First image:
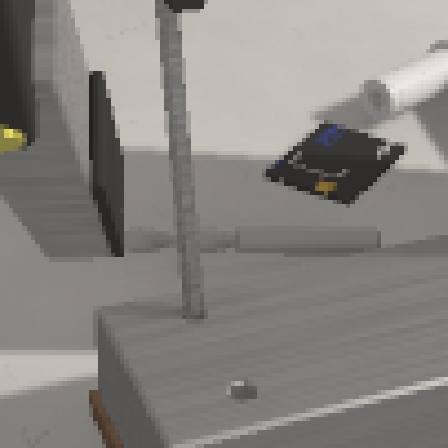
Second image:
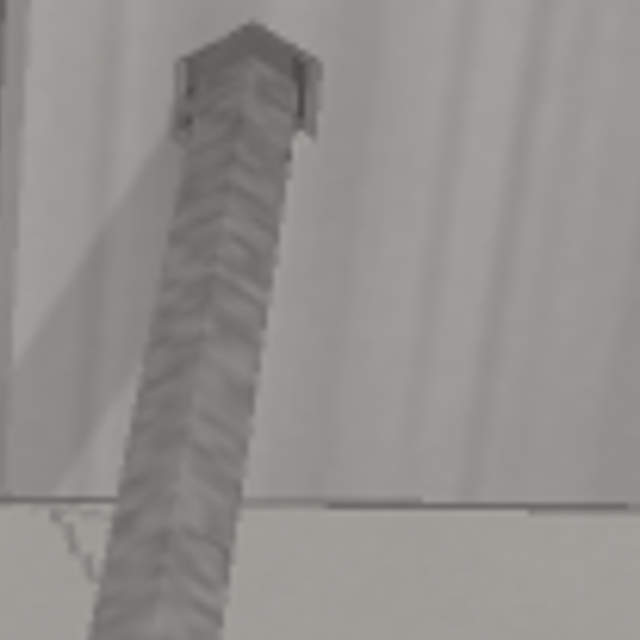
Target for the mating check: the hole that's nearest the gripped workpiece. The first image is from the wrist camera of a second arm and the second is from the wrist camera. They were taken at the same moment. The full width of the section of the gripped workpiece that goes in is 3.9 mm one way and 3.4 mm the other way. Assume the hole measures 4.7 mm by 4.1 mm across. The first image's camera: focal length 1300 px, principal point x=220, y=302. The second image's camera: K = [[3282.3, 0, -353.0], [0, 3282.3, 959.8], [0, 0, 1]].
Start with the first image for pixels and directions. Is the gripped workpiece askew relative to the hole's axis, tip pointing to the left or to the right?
right
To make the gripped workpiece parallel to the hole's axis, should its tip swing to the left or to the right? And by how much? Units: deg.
5° left
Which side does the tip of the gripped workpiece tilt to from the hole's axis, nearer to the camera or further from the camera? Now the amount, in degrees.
7° nearer
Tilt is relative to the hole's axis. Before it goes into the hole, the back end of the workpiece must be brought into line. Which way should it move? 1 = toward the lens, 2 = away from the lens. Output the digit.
1
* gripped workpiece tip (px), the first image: x=194, y=311
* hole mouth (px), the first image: x=194, y=313
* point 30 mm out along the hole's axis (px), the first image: x=194, y=169
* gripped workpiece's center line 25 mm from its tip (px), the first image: x=182, y=184
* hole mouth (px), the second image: x=245, y=101
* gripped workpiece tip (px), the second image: x=247, y=106
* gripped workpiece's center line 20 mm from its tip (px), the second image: x=196, y=402
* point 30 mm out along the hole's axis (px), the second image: x=329, y=560
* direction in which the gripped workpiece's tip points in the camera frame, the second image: [0.21, -0.63, 0.75]
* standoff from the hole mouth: 0.4 mm
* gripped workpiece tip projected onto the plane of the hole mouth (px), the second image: x=246, y=101
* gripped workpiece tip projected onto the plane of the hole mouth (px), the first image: x=194, y=313
